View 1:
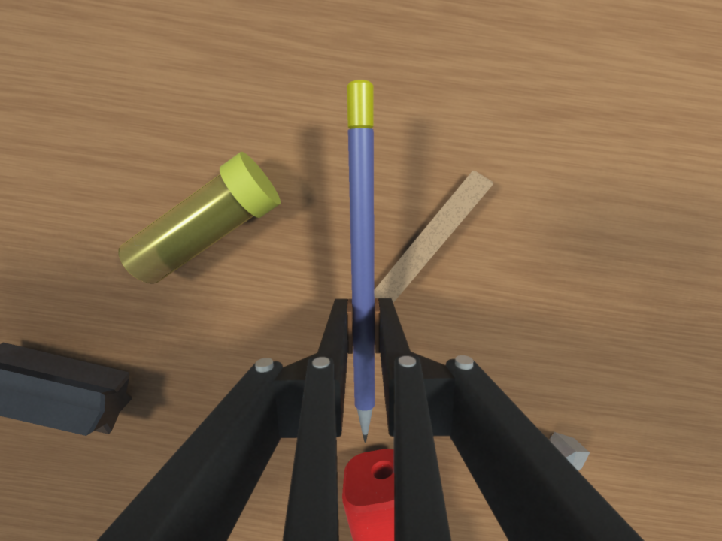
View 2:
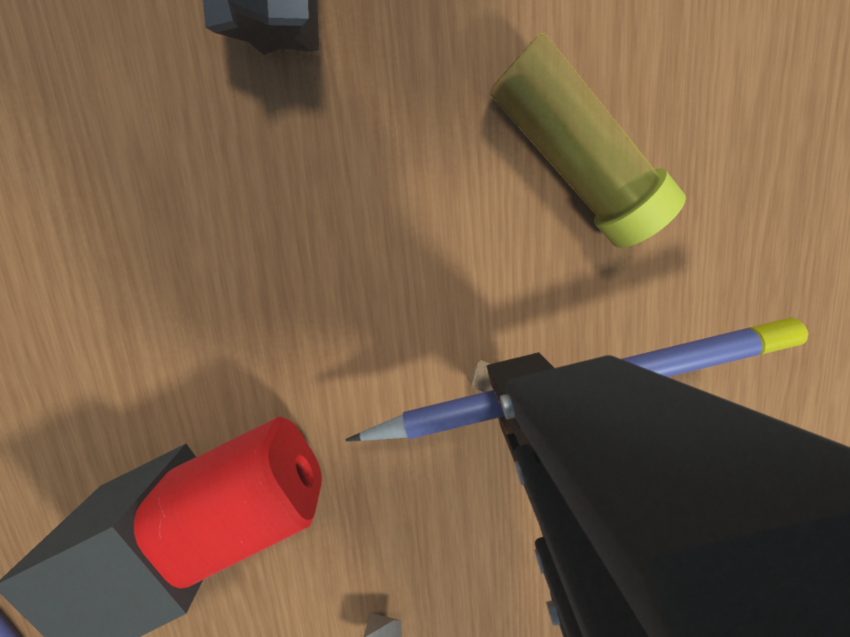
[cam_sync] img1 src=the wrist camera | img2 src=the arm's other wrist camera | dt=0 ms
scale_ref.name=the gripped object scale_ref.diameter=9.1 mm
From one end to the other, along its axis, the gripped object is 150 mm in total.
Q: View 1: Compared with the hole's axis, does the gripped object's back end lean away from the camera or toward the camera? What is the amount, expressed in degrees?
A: Toward, 7°
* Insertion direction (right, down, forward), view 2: [-0.90, 0.44, 0.00]

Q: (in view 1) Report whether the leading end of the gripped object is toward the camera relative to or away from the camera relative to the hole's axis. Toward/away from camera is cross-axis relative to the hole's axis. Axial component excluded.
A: Toward

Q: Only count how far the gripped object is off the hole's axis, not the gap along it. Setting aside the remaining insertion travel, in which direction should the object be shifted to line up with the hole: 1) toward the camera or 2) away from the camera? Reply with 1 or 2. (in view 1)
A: 2
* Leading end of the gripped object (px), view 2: (345, 440)
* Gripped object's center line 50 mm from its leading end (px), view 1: (363, 345)
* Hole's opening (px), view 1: (382, 469)
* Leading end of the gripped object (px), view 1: (365, 441)
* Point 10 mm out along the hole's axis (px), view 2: (331, 458)
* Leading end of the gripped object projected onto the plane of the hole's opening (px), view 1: (373, 475)
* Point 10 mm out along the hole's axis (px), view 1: (378, 451)

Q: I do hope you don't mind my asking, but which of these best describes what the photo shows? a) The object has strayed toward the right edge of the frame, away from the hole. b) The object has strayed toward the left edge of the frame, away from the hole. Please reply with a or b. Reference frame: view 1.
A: b

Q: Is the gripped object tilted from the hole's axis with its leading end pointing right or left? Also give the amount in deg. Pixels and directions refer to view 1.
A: Left, 10°
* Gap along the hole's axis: 18 mm
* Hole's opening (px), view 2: (304, 471)
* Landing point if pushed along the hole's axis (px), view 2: (296, 464)

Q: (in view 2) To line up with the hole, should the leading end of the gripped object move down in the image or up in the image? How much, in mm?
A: Down, 3 mm

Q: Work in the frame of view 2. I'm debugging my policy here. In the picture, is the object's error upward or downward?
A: Upward

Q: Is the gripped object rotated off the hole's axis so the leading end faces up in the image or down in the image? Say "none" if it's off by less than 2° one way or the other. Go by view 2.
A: Up
